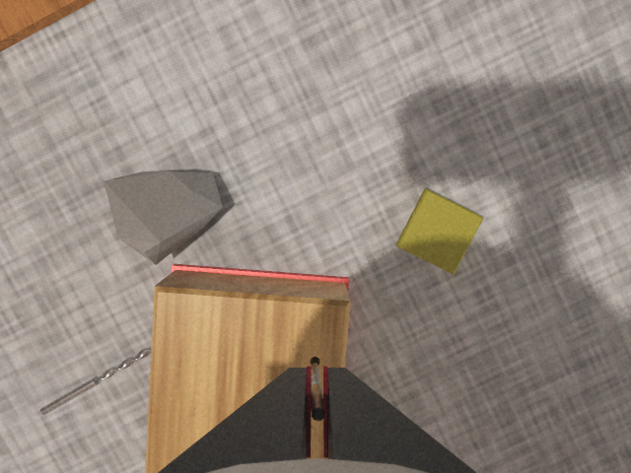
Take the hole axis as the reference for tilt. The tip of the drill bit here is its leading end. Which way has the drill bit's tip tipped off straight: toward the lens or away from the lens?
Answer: Away from the lens, by 8°.

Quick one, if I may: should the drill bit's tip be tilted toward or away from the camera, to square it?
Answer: Toward
